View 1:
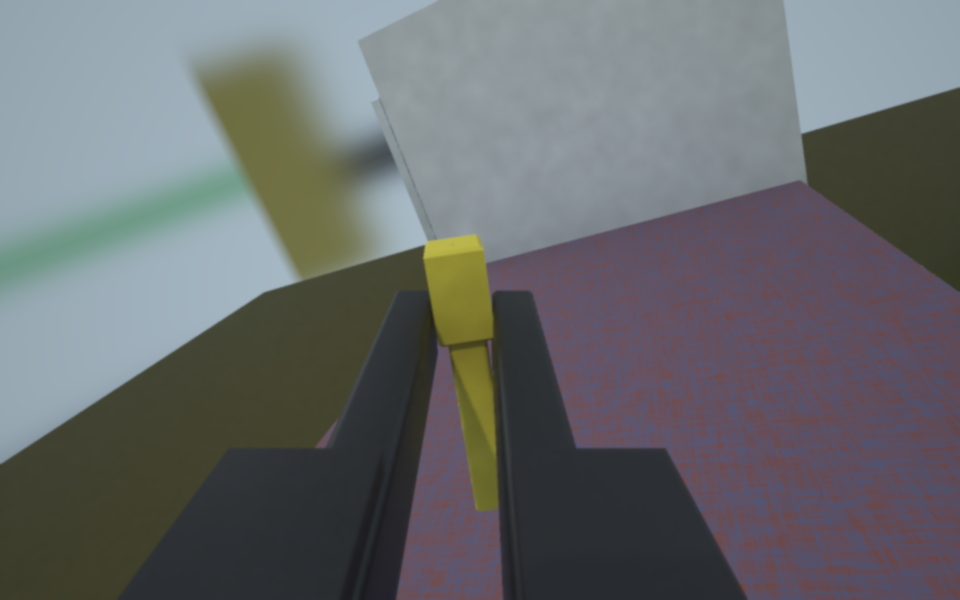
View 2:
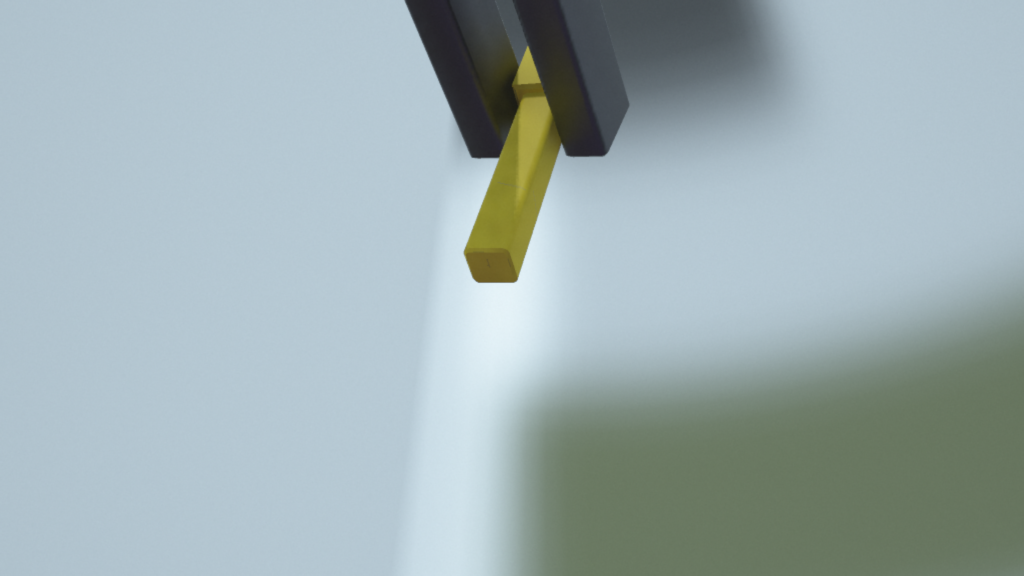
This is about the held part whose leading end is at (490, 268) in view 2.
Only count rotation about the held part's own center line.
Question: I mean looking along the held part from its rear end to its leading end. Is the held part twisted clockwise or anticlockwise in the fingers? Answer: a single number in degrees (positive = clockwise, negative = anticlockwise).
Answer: -4
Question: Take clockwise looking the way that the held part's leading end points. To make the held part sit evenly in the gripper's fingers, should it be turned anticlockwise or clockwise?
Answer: clockwise
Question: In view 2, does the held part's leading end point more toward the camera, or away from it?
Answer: toward
